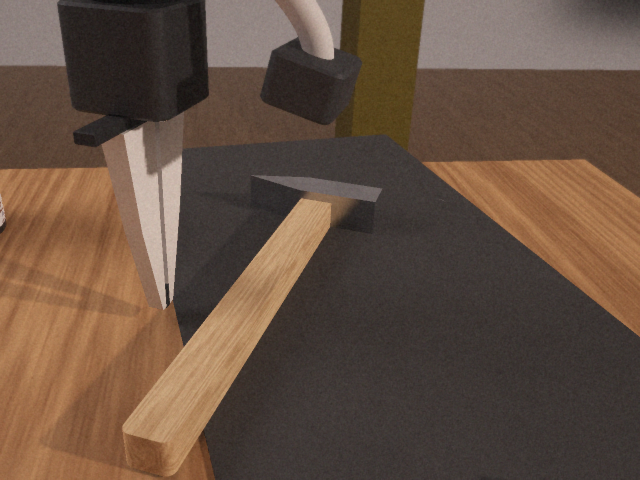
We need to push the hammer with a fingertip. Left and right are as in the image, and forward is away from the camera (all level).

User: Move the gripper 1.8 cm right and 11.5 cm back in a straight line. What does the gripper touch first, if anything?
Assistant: The hammer
